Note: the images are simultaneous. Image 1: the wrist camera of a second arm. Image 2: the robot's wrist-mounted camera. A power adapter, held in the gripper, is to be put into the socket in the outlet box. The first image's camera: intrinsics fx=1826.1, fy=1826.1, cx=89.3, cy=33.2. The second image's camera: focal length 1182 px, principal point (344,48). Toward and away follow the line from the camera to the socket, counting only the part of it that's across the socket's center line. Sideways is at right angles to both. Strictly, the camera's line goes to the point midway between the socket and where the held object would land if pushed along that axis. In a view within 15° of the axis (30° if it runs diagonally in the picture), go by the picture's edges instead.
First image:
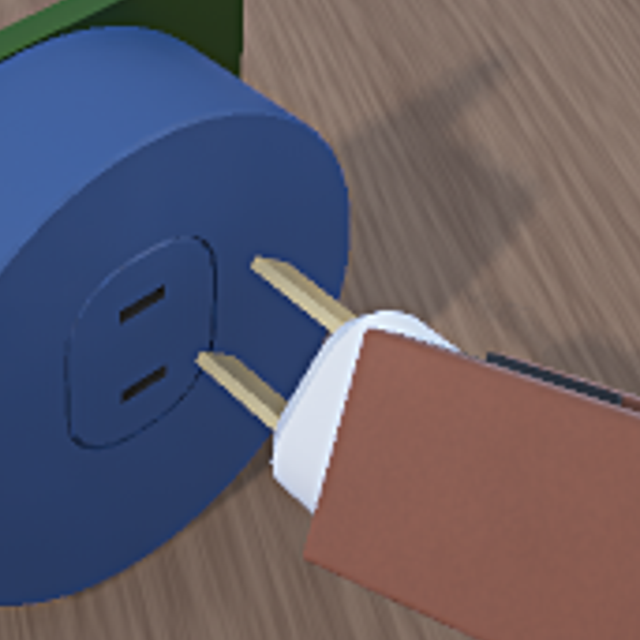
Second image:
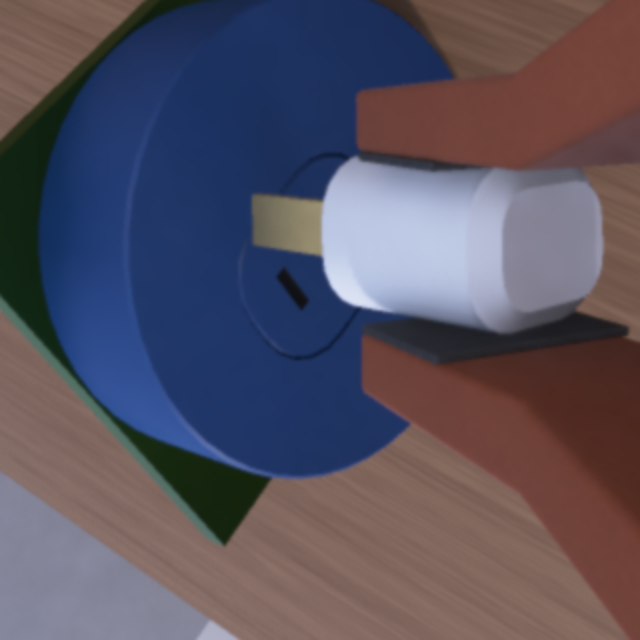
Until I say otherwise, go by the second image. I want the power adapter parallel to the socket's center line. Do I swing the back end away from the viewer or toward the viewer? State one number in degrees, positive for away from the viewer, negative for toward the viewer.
-1

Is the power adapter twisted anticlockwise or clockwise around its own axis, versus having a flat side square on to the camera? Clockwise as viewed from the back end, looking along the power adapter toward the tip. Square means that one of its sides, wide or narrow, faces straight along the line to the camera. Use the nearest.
anticlockwise

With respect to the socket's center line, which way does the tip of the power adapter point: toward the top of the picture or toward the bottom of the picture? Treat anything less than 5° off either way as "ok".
ok

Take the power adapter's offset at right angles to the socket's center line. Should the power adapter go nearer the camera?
No

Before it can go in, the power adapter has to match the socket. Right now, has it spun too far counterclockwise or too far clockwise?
clockwise

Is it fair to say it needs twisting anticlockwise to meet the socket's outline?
Yes
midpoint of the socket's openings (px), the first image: (143,345)
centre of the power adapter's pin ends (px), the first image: (240,310)
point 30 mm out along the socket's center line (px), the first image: (331,503)
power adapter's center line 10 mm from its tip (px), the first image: (299,360)
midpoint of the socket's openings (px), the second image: (319,254)
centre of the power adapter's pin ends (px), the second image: (293,213)
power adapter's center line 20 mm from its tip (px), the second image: (405,227)
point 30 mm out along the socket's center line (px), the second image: (486,275)
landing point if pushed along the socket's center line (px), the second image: (269,211)
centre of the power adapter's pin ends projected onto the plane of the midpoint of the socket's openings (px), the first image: (211,288)

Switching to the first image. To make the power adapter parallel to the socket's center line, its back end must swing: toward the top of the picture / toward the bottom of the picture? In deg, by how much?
1° up

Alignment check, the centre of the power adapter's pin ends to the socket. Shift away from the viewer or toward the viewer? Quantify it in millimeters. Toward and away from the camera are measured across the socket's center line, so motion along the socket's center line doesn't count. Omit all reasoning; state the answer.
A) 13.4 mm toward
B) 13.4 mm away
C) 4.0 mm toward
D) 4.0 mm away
C
